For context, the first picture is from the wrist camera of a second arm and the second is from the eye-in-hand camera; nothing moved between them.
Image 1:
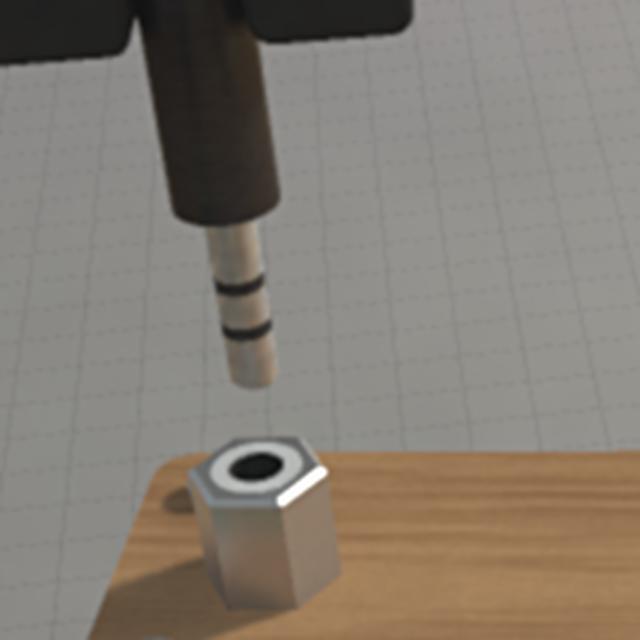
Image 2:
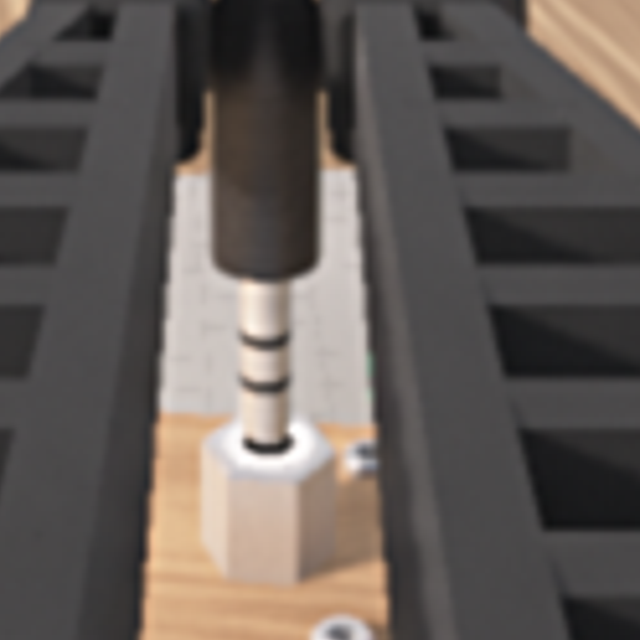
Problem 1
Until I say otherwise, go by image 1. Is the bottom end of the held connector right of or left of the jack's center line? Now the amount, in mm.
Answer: Right, 0.9 mm
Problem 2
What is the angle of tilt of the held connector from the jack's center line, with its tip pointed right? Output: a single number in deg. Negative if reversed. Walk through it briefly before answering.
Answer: Tip at (255, 381)
20 mm back along its center line: (212, 118)
If it were straight, that would be at (212, 118)
The difference has a component of 0.0 px left
At about 15.23 px/mm, that's 0.0 / 15.23 = 0.0 mm
Its upper end leans asin(0.0 / 20) = 0° that way
Final answer: 0
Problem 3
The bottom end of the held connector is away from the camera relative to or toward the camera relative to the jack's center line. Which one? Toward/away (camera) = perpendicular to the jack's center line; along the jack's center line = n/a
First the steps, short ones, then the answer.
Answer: Image 1: tip at (255, 381), jack at (256, 467)
Image 2: tip at (265, 432), jack at (268, 442)
Let g be the gap along the axis, d the offset away from image 1's camera, and s the offset to the right in image 1
s ≈ 0.9 mm
In image 1 it looks 6.0 mm out along the axis: 0.85 g + 0.53 d = 6.0
In image 2 it looks 0.6 mm out along the axis: 0.83 g - 0.55 d - 0.08 s = 0.6
Solving: g = 4.0 mm, d = 4.9 mm
Final answer: Away
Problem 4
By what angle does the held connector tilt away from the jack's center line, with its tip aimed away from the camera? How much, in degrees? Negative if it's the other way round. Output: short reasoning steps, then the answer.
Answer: If it were straight, the held connector would be seen about 60° from end-on
It's seen about 60° from end-on
Its upper end leans 60 - 60 = 0°
Final answer: 0
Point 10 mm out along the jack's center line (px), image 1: (235, 343)
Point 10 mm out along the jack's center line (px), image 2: (268, 322)
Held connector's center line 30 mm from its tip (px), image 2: (265, 36)
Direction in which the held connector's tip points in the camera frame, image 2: [0.00, 0.93, 0.37]
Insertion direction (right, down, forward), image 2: [0.00, 0.93, 0.37]
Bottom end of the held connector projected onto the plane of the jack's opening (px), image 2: (265, 482)
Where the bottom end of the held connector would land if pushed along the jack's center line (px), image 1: (263, 430)
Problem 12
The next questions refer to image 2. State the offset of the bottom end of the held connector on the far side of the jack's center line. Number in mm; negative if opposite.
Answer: -4.9
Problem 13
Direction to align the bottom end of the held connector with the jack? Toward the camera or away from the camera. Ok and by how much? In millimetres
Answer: Away, 4.9 mm
